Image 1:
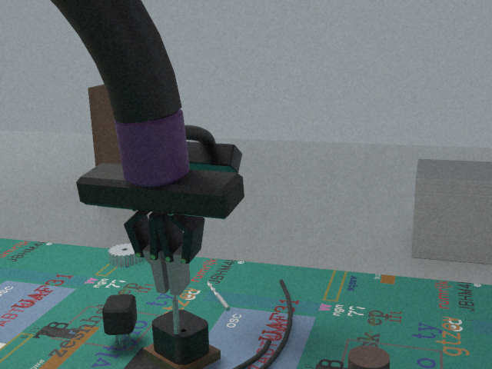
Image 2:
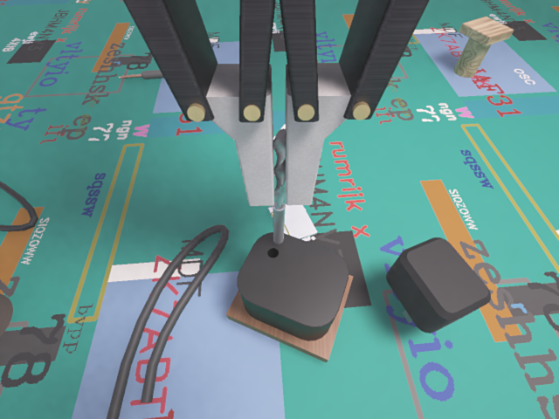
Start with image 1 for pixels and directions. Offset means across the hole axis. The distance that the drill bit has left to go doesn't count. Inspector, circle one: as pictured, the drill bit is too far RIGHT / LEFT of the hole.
Left
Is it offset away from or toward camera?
Toward
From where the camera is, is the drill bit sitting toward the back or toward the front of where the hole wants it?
front
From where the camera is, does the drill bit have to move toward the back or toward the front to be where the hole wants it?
back
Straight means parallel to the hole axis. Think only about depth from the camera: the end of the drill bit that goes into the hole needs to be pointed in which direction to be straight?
Away from the camera
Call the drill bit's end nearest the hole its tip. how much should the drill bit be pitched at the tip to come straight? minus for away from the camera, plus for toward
-3°
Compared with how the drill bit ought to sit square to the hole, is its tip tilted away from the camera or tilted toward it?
Toward it
